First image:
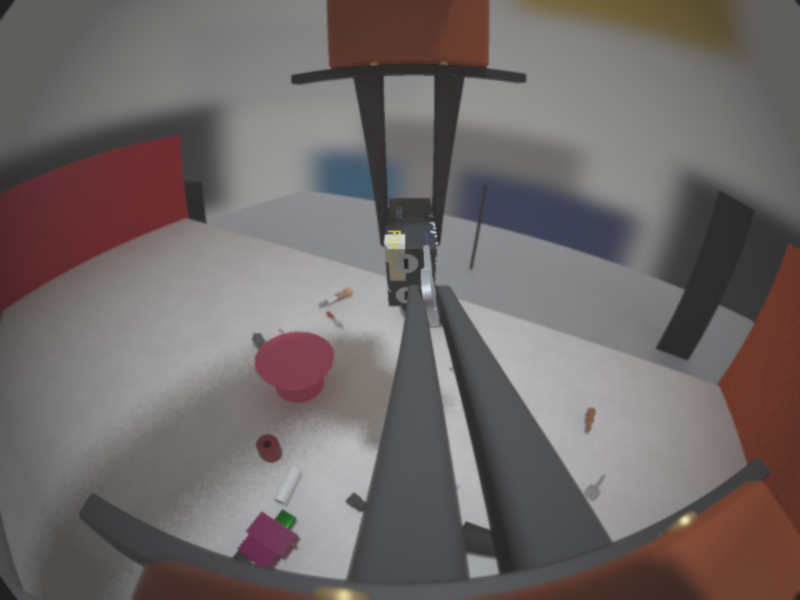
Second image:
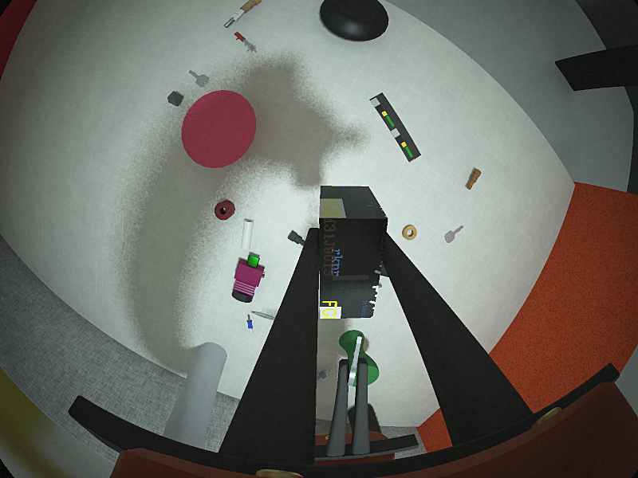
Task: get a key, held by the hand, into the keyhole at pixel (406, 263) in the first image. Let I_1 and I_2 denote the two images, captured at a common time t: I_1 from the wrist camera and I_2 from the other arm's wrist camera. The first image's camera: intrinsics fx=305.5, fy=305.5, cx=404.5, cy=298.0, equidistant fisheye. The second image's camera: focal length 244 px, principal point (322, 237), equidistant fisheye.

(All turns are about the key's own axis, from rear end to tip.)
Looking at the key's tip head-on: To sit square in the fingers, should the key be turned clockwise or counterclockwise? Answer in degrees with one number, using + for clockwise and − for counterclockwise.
-15.0

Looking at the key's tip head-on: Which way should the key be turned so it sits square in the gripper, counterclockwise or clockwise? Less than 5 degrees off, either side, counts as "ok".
Counterclockwise
